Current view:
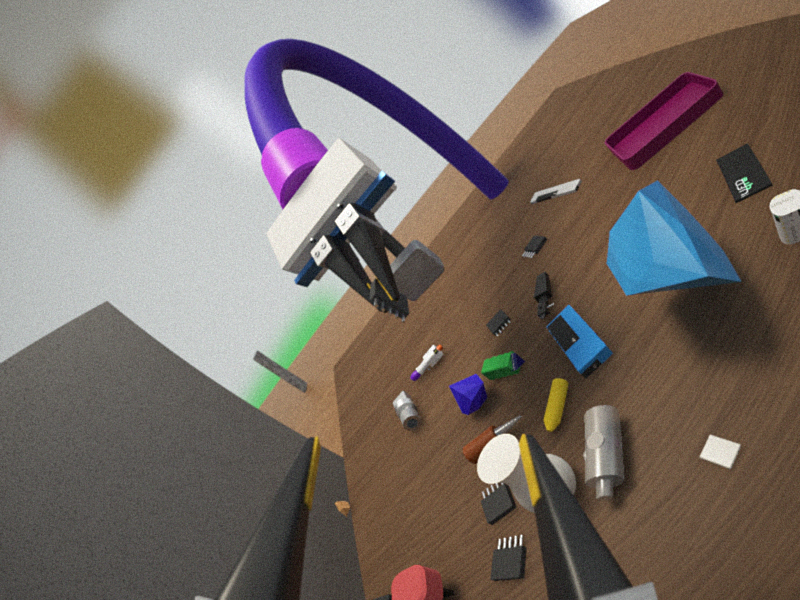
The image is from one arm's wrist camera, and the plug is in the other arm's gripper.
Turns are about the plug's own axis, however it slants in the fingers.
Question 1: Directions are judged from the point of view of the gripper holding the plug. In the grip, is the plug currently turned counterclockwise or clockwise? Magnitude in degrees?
clockwise, 6°
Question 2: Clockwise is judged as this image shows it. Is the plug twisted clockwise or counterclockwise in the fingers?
counterclockwise
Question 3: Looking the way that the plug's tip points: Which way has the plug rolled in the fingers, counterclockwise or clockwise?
clockwise
